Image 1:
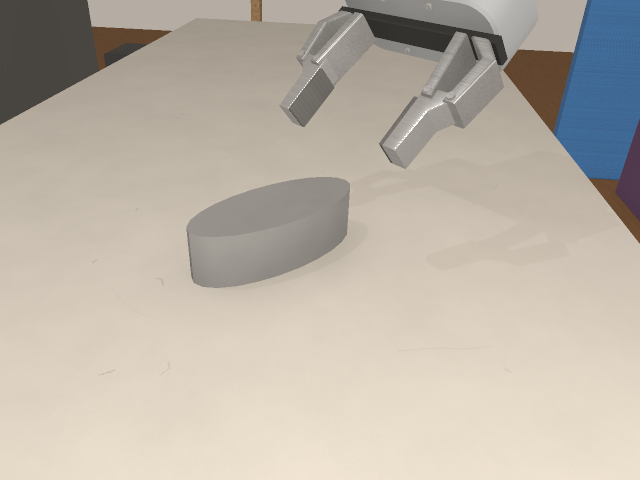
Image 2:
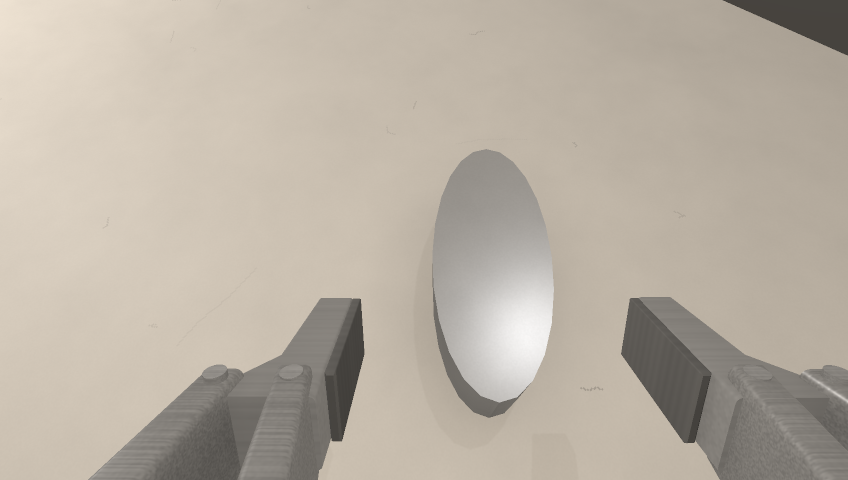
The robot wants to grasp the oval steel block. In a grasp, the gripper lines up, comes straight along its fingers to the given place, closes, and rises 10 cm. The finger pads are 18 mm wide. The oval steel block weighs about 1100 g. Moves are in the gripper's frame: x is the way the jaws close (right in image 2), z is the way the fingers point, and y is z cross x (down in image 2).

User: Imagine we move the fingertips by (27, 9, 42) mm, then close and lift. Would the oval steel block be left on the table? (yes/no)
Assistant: yes

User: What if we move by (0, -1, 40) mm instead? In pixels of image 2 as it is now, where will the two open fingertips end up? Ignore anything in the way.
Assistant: (379, 267) and (579, 266)

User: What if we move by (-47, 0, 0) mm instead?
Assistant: (199, 326) and (456, 326)

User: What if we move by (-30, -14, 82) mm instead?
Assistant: (322, 205) and (485, 204)

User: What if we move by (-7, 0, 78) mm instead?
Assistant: (373, 237) and (536, 236)

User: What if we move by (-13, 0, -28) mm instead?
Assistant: (284, 390) and (615, 391)

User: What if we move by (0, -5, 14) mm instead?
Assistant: (368, 291) and (608, 290)

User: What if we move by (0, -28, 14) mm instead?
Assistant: (364, 216) and (617, 215)
